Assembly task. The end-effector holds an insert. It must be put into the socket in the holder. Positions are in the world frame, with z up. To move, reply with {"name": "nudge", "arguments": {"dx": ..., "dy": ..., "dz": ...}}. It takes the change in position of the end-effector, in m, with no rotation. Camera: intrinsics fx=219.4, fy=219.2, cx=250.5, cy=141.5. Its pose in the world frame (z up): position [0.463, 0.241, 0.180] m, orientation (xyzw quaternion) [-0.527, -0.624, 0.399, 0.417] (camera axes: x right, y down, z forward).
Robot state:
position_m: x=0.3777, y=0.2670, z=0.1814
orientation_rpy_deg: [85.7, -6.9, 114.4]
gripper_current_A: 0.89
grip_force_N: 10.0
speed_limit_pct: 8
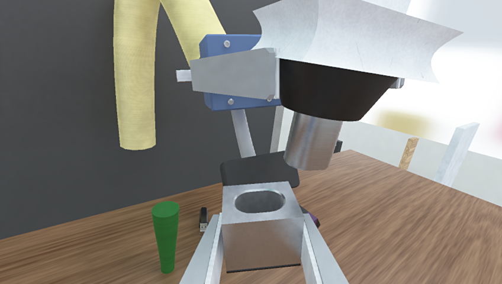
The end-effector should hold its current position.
{"name": "nudge", "arguments": {"dx": 0.0000, "dy": 0.0000, "dz": 0.0000}}
